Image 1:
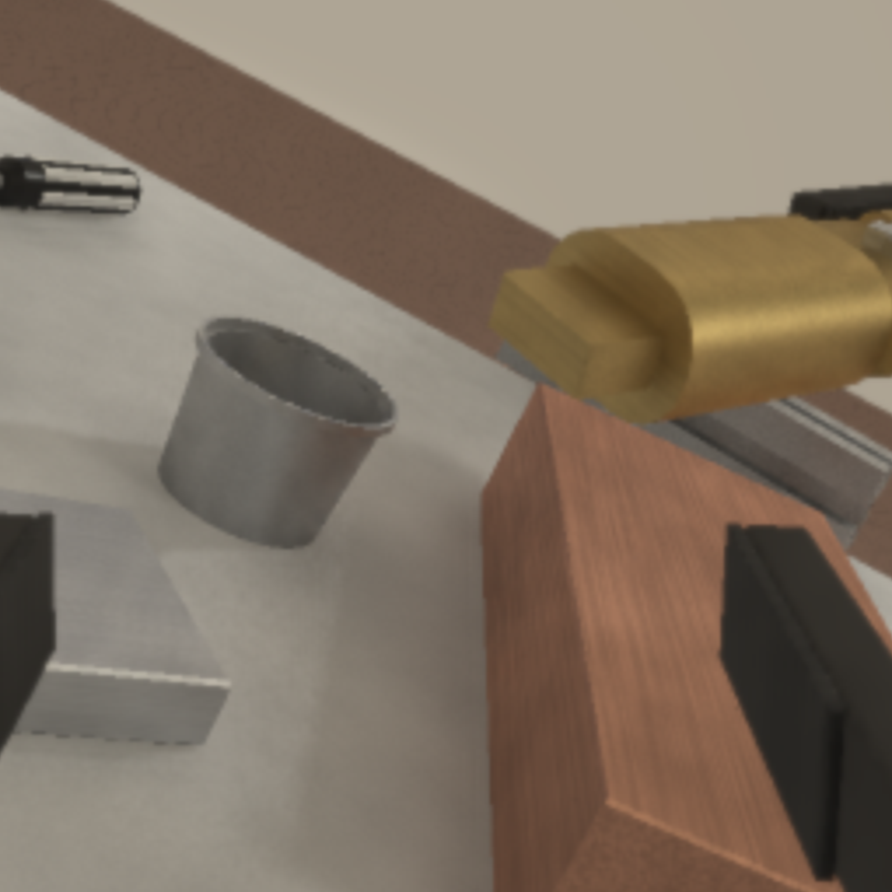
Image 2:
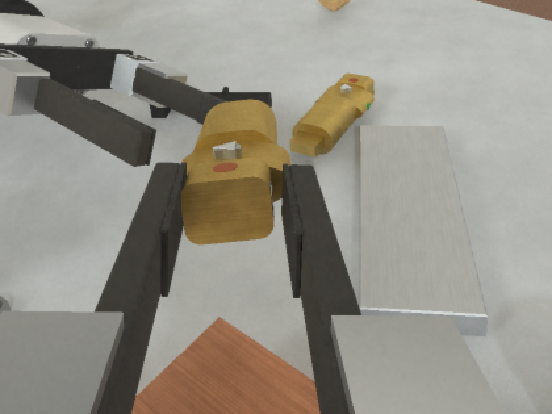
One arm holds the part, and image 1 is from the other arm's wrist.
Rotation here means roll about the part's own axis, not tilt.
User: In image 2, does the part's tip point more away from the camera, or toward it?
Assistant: away
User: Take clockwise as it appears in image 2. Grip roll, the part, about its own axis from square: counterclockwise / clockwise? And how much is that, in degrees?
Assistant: counterclockwise, 8.2°
